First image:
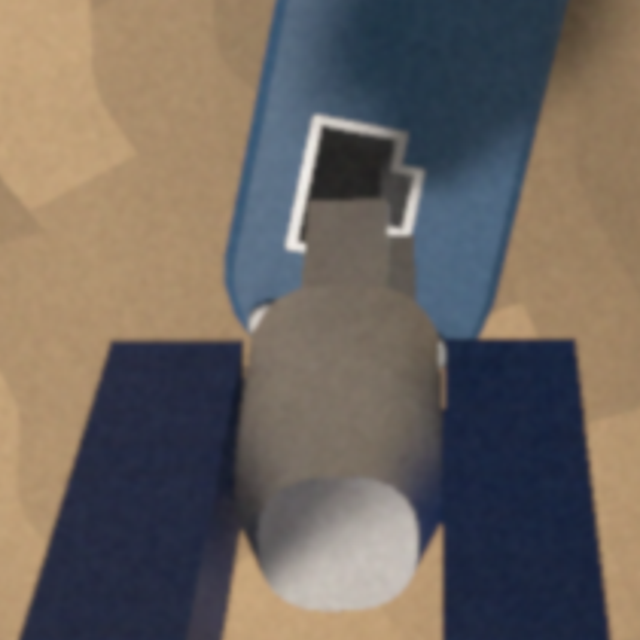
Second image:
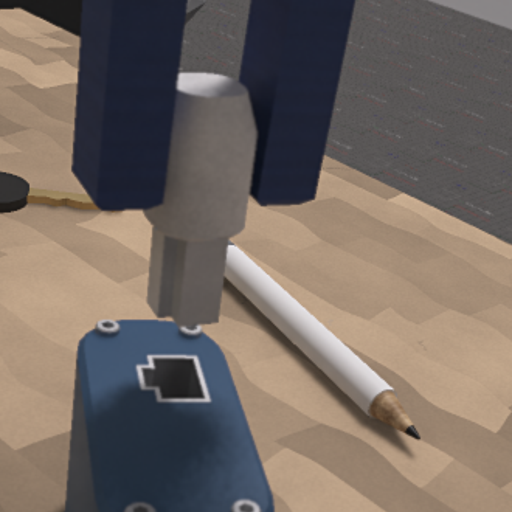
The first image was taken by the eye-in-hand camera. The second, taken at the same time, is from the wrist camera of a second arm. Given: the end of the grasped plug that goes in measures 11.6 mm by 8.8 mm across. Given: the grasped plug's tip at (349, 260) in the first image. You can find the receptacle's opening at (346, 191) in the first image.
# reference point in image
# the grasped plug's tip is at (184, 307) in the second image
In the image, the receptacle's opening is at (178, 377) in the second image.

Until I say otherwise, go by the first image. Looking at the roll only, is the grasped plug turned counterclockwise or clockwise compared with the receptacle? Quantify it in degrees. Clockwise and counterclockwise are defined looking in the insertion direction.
counterclockwise, 12°
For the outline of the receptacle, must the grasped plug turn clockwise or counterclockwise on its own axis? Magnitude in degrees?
clockwise, 12°
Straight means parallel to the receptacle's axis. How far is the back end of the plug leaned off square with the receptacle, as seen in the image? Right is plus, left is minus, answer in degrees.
2°
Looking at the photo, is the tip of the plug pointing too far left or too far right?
It's pointing too far left.
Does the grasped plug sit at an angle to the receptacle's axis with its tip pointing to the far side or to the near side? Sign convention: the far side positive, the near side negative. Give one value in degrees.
-1
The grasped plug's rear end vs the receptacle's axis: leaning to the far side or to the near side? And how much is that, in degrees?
far side, 1°
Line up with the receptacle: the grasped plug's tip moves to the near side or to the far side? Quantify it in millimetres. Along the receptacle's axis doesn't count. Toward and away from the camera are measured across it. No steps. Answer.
far side, 1.0 mm
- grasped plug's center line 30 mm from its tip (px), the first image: (340, 489)
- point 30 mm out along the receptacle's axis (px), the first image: (326, 378)
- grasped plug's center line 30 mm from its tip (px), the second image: (203, 124)
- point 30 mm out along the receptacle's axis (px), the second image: (201, 213)
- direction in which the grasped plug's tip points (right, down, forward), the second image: [-0.14, 0.84, 0.52]
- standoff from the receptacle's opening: 14.1 mm
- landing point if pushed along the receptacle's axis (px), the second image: (174, 381)
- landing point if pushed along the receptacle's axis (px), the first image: (357, 181)
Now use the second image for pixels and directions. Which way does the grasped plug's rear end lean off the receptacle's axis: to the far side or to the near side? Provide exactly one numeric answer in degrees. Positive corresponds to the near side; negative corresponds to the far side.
0
